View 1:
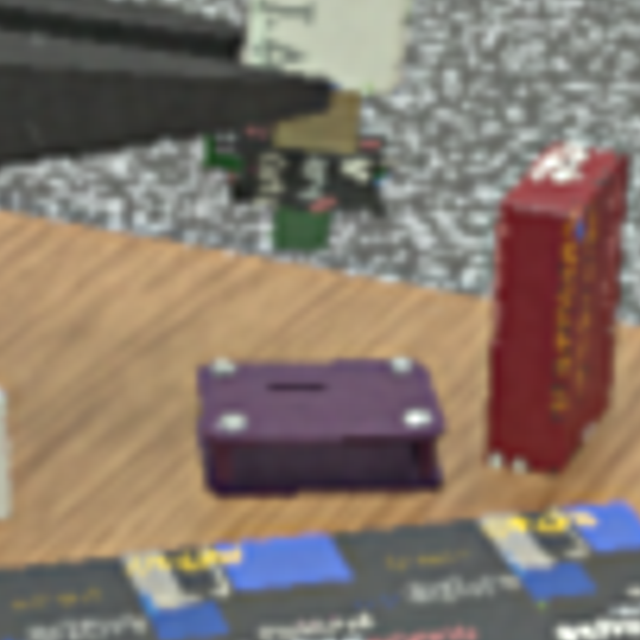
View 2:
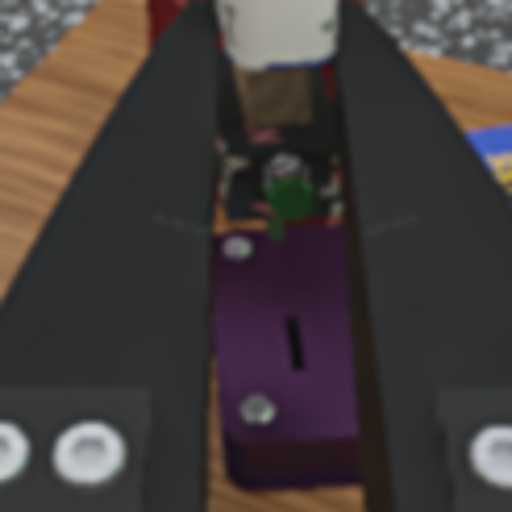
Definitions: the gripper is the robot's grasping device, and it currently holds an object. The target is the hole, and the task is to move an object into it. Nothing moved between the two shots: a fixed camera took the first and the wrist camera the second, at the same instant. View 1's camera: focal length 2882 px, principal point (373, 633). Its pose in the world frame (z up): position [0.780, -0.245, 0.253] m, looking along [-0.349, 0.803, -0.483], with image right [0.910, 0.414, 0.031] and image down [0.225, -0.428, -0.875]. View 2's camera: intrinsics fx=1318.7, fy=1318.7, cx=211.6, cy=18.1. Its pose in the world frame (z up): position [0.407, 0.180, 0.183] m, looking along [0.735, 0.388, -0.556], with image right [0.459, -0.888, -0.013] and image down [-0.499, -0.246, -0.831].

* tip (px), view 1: (298, 249)
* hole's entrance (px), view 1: (295, 387)
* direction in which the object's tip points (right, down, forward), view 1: [-0.14, 0.87, 0.47]
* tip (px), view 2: (271, 218)
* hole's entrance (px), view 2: (294, 342)
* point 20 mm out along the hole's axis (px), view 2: (297, 255)
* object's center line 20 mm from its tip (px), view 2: (271, 109)
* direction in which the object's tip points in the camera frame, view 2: [0.02, 0.89, 0.46]
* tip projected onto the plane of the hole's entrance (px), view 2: (269, 341)
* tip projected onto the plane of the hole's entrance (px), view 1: (295, 378)
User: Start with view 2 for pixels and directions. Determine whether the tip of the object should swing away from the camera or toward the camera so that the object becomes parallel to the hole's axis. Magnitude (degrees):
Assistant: away, 6°
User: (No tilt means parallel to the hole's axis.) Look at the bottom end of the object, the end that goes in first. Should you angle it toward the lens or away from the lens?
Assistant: away
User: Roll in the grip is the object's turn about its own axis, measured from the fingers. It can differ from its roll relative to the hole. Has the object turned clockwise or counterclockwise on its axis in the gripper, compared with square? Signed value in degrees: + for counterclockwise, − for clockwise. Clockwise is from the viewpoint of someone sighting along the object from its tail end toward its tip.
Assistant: 6
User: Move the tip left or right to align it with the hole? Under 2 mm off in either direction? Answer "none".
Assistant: right
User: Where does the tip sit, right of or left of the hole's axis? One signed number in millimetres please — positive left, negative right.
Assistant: 4.3
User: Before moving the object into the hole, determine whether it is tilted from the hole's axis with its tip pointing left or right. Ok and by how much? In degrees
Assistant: right, 1°
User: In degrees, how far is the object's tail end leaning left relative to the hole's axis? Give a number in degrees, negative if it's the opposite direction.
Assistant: 1
